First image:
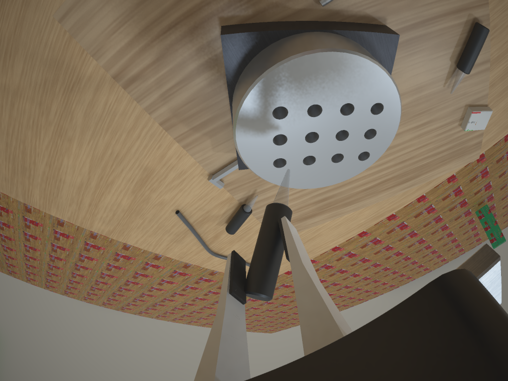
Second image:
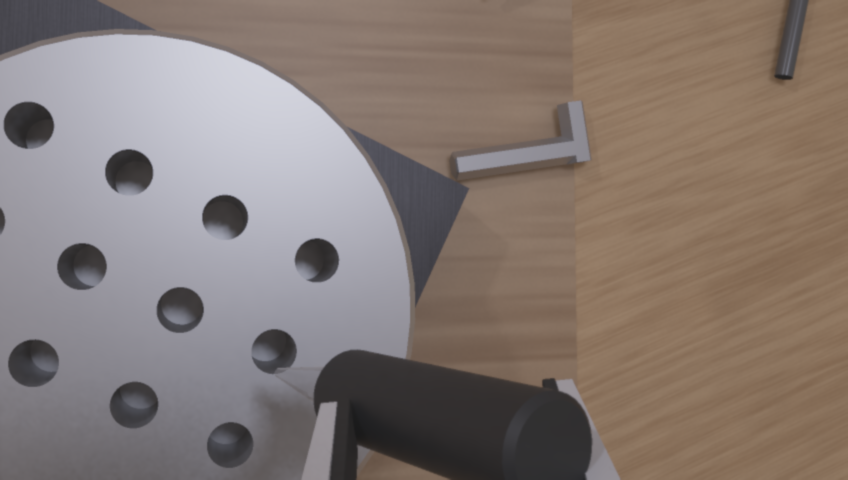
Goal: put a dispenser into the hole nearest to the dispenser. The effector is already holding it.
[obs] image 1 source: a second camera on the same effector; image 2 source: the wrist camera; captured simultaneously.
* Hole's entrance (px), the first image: (280, 140)
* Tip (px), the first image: (288, 169)
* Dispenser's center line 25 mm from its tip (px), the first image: (279, 208)
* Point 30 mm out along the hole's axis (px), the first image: (287, 173)
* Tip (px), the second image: (279, 372)
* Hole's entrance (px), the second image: (274, 351)
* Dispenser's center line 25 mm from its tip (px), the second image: (348, 392)
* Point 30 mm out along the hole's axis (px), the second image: (287, 368)
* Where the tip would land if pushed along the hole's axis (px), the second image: (267, 356)
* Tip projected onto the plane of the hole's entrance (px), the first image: (281, 138)

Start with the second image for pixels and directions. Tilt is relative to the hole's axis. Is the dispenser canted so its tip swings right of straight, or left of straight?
Left

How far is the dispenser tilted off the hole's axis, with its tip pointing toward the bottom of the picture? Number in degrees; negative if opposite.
-1

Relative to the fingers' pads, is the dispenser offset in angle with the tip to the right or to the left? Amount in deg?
Left, 35 degrees

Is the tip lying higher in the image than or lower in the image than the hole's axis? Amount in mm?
Lower, 1 mm

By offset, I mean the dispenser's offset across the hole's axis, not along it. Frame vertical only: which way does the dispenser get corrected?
Toward the top

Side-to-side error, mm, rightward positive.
-1 mm

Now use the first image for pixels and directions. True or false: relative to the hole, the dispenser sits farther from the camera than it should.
False

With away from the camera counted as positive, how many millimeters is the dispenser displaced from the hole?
-1 mm

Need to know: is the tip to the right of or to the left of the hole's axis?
Right
